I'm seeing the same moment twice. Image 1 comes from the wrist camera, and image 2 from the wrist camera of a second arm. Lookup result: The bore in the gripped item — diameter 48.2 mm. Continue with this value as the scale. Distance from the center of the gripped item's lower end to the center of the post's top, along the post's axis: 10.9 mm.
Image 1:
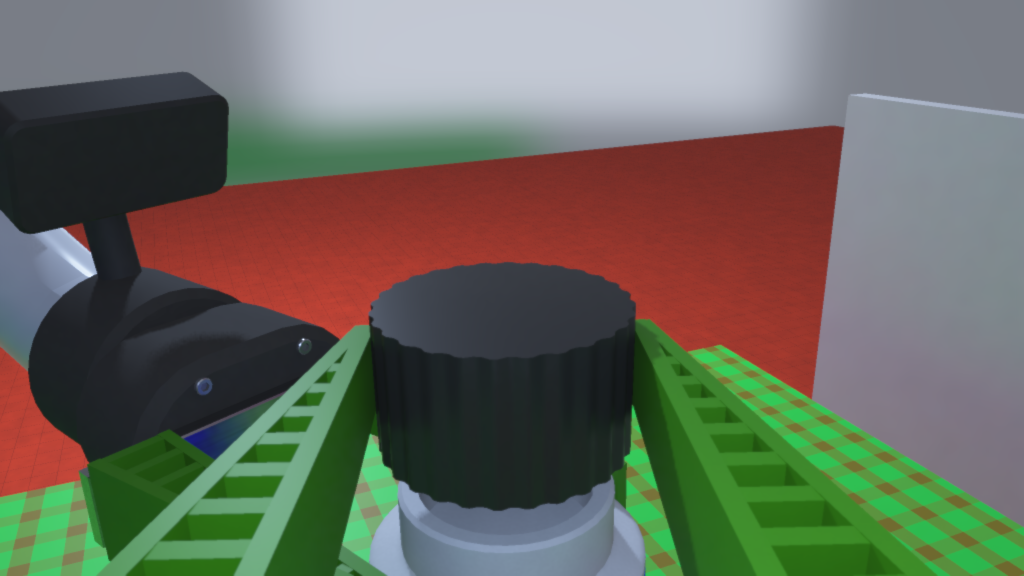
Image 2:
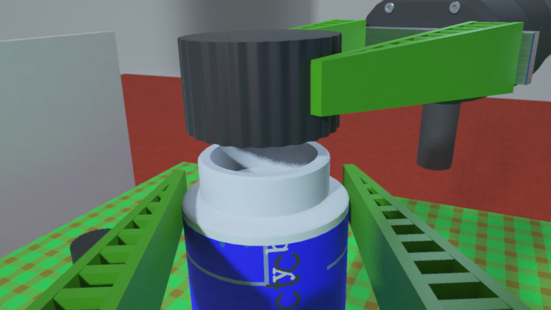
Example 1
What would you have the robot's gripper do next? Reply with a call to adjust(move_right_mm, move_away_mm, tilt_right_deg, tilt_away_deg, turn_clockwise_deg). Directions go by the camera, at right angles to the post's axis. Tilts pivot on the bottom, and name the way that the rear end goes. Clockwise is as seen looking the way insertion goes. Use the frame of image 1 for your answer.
adjust(0.0, 0.0, 0, 0, 0)
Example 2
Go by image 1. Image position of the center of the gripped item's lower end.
(505, 435)
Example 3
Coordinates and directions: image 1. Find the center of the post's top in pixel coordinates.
(506, 479)
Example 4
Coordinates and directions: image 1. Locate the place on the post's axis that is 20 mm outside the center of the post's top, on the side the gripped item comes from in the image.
(504, 398)
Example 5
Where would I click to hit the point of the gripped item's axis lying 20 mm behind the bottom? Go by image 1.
(503, 351)
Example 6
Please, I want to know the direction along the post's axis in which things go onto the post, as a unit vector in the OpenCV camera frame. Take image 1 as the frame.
[0.02, 0.94, 0.33]
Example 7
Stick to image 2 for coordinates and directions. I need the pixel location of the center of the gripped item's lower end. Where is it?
(262, 124)
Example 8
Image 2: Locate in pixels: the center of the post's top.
(263, 152)
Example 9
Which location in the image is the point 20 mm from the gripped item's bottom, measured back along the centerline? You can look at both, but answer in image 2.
(261, 67)
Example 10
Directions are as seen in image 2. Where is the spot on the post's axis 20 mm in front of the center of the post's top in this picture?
(262, 98)
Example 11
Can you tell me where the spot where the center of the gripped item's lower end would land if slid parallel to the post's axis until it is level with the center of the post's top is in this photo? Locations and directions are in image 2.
(263, 152)
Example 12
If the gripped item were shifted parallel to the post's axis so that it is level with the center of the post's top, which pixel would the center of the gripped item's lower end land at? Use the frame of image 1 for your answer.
(506, 479)
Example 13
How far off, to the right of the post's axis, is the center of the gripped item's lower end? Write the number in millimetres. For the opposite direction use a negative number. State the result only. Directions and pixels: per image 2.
0.0
